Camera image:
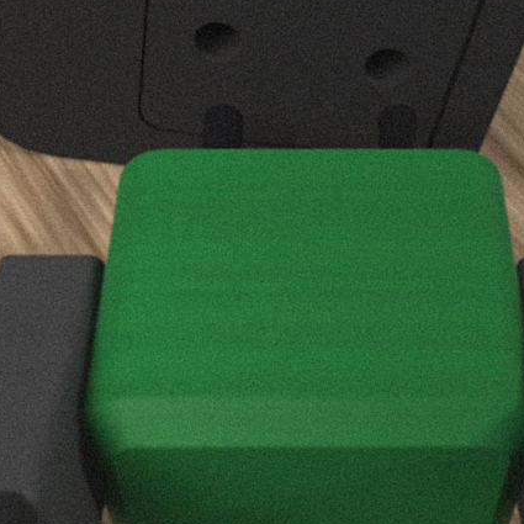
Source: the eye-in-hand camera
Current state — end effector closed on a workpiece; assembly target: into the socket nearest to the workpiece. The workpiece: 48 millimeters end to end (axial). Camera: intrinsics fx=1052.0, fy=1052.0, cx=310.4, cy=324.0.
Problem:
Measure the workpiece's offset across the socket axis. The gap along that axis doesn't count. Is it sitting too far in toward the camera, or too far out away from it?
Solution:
Too far out away from it

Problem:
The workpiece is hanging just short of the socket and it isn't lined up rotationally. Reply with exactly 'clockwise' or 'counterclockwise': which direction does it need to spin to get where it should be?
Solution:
clockwise

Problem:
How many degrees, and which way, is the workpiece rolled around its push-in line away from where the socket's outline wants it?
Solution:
10° counterclockwise.

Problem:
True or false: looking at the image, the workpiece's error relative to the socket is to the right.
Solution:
True
